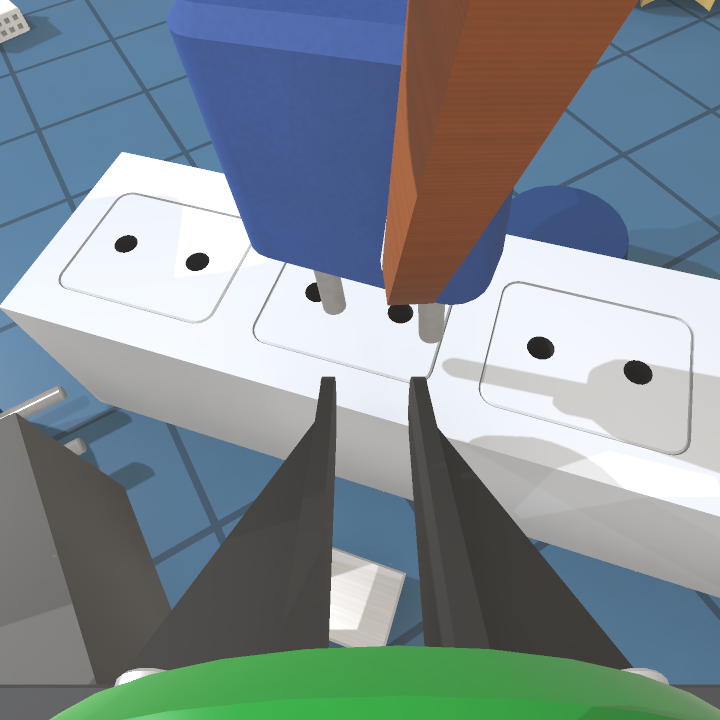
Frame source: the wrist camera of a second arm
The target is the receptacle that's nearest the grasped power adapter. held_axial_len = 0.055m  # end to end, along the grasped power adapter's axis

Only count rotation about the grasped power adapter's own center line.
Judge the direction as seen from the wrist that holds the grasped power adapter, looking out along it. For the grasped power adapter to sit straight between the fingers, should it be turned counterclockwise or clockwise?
Counterclockwise
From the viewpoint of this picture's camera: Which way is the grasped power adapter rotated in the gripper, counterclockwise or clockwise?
Clockwise
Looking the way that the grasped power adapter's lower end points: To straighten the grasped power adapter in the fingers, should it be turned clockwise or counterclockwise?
Counterclockwise
